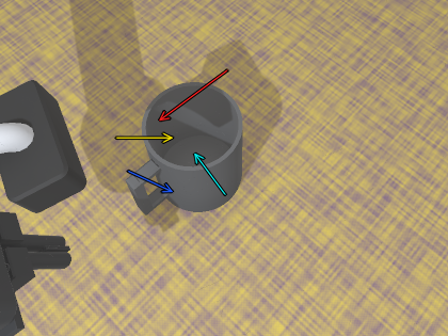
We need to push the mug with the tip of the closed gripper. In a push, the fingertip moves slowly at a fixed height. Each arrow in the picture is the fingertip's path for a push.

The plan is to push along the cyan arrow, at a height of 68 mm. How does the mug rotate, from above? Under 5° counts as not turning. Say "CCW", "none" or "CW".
none
